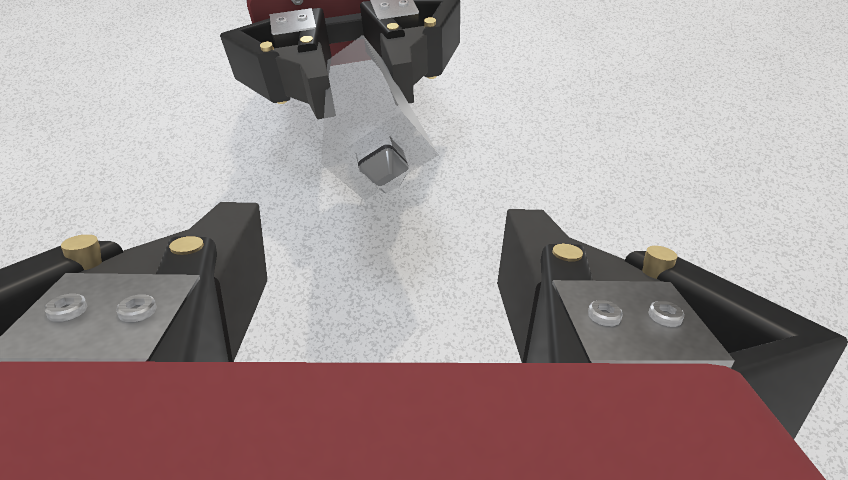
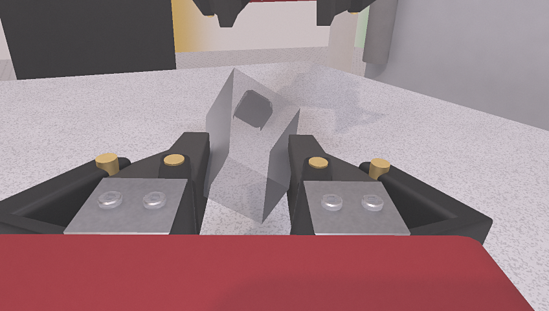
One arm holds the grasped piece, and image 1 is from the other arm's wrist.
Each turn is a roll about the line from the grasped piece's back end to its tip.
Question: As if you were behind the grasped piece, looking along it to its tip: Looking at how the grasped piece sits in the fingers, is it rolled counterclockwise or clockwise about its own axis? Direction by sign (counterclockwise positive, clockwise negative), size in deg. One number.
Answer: -30
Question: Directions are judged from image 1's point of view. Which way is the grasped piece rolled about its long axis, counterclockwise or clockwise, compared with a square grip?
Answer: counterclockwise
